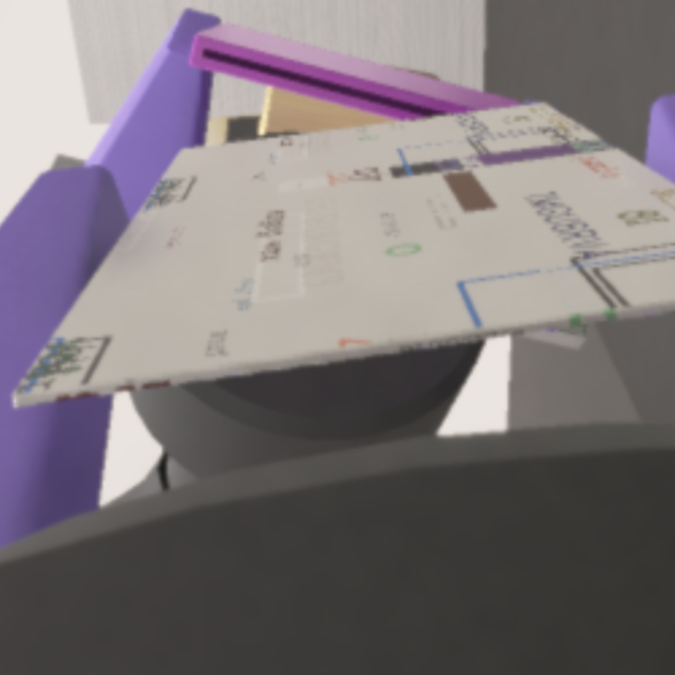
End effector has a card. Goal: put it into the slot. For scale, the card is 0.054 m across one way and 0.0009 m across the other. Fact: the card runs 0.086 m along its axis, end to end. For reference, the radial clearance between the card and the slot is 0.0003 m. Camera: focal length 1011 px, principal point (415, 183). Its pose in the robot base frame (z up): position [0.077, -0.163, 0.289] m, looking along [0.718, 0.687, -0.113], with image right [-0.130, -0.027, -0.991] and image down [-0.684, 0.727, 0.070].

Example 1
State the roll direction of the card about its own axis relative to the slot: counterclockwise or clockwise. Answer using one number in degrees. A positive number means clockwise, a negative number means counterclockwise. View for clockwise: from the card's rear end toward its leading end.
-21.8
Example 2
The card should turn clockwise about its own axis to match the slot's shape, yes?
Yes
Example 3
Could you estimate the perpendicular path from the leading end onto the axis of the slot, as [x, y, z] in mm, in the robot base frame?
[1.6, -2.7, -1.0]
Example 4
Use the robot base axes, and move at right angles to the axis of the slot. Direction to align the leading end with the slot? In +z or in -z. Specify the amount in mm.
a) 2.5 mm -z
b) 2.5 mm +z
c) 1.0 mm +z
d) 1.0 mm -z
d
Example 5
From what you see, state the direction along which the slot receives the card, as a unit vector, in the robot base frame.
[0.85, 0.53, -0.08]
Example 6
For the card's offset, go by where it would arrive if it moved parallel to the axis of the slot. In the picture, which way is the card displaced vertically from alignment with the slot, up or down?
Down
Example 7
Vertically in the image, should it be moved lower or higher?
Higher
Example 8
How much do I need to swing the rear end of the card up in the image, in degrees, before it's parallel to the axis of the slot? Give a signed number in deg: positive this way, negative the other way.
0.8
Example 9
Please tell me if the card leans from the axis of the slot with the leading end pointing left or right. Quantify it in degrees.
3.1 deg left
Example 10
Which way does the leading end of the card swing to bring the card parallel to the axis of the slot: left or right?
Right
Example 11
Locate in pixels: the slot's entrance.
(370, 97)
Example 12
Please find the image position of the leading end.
(365, 128)
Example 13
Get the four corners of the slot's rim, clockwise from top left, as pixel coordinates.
(209, 49), (530, 135), (527, 143), (206, 58)
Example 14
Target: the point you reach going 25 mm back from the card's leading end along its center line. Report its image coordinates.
(375, 161)
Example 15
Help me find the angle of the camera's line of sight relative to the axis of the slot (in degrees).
6.8
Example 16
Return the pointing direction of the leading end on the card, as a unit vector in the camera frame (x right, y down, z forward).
[-0.10, -0.22, 0.97]
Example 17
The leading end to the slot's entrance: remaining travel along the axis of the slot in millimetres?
Hard to tell when looking along the axis: roughly 7 to 24 mm. A side view would help.
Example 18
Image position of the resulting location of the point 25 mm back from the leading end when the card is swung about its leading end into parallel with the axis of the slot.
(364, 158)
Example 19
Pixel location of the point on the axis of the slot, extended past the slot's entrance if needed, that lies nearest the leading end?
(371, 107)
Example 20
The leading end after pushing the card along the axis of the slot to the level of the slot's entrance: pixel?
(365, 117)
